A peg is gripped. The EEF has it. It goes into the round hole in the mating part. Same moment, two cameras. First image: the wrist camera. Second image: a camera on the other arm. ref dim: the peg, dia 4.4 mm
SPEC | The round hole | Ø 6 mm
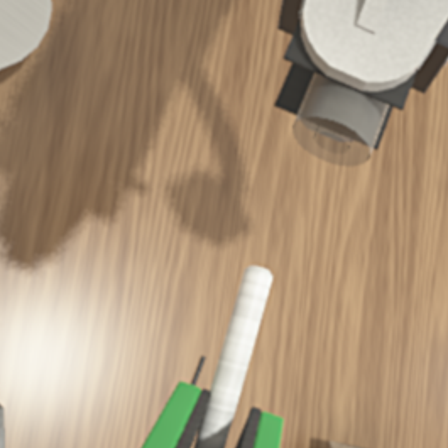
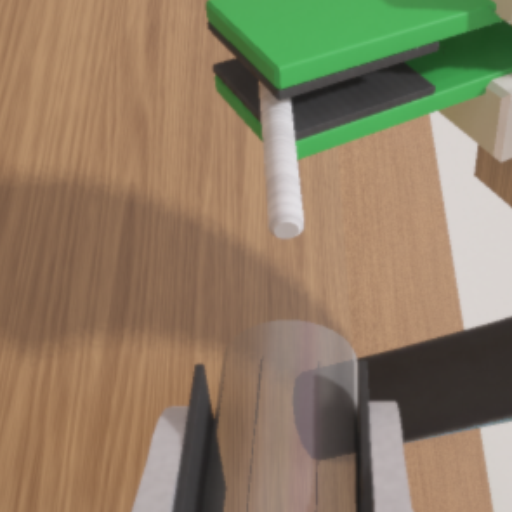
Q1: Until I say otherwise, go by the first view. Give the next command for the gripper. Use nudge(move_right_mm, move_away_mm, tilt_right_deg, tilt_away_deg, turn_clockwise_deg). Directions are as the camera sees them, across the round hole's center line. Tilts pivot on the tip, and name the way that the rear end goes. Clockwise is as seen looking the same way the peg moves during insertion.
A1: nudge(3.2, -1.6, -6, -6, 0)

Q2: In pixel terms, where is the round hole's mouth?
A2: (331, 143)

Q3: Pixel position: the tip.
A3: (259, 268)

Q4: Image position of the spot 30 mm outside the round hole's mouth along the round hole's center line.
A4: (265, 313)

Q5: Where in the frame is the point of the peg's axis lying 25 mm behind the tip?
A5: (213, 431)

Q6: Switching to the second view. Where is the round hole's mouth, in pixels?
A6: (290, 365)

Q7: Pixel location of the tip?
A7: (286, 230)

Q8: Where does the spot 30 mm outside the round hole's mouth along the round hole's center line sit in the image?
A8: (301, 177)

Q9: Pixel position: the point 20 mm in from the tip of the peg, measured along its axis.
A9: (277, 126)

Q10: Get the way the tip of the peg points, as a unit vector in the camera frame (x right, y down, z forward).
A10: [0.13, 0.71, -0.69]

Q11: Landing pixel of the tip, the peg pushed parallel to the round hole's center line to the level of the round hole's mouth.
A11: (275, 385)

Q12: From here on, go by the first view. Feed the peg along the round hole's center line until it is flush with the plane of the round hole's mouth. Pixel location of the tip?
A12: (311, 140)

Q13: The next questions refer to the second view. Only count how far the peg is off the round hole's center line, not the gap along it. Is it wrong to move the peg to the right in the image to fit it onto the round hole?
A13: No

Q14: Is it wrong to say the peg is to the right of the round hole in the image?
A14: Yes
